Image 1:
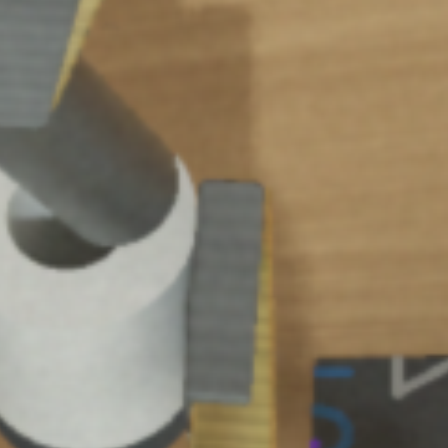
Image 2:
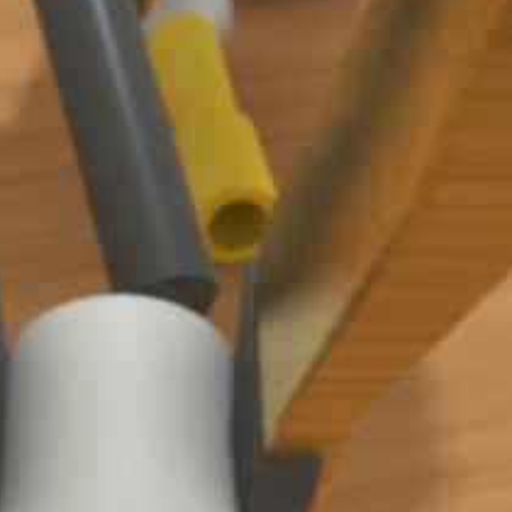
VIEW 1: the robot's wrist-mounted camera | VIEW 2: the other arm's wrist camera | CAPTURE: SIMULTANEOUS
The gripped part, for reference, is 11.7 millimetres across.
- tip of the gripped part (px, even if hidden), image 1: [121, 188]
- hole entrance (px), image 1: [67, 215]
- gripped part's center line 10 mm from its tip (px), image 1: [86, 156]
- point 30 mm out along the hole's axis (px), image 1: [42, 43]
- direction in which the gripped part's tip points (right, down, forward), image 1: [0.44, 0.32, 0.84]
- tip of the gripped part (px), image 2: [171, 312]
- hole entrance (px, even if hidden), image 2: [119, 373]
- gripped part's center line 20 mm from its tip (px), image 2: [128, 160]
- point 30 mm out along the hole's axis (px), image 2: [120, 177]
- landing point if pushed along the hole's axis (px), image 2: [172, 367]
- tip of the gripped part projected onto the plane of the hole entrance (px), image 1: [125, 229]
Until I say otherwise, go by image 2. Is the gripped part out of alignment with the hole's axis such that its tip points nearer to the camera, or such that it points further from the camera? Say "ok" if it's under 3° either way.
further
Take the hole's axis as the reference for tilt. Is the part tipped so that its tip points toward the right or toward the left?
Its tip points toward the right.
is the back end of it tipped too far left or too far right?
left
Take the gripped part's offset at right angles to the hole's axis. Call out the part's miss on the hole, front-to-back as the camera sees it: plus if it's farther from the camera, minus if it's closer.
-1.0 mm
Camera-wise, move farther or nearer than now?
Farther
